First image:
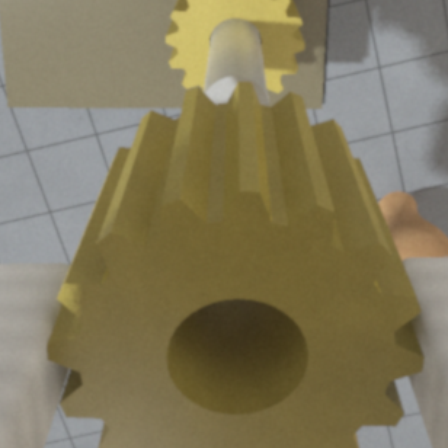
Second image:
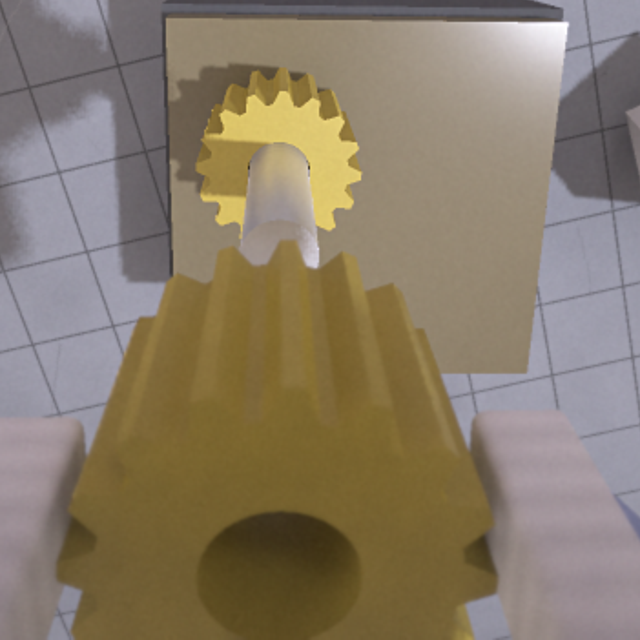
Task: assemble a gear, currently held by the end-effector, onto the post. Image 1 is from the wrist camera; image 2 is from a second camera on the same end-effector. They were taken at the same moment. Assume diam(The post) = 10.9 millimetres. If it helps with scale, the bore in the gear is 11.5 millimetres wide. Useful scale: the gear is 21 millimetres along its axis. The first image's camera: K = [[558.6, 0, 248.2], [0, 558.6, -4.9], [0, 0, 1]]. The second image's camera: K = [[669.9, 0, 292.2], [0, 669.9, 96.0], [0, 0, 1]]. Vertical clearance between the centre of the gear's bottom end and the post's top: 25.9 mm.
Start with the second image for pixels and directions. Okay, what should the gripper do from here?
It's lined up and straight, so slide it straight on.
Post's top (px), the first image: x=235, y=107
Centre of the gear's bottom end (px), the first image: x=236, y=202
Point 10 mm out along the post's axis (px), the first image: x=235, y=137
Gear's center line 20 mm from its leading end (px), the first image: x=237, y=348
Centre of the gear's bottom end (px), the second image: x=278, y=380
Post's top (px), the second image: x=279, y=256
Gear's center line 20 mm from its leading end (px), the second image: x=279, y=566
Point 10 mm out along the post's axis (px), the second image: x=279, y=295
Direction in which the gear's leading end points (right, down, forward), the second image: [-0.02, -0.24, 0.97]
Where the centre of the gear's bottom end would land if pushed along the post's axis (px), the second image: x=278, y=256
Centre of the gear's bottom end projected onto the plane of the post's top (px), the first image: x=236, y=107
